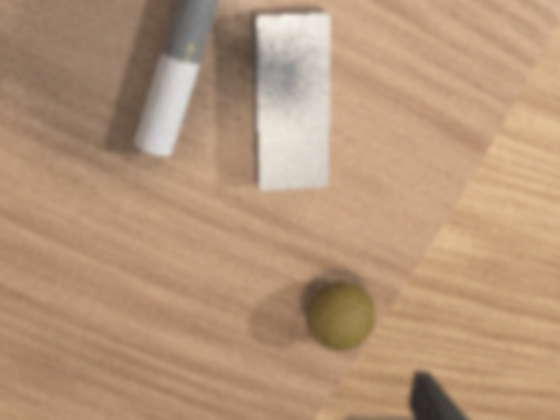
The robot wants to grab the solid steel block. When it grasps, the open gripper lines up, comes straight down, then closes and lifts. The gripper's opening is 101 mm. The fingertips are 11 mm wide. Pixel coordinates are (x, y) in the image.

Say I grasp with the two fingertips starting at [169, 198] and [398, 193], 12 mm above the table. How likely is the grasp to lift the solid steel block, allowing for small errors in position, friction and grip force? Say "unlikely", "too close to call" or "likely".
too close to call
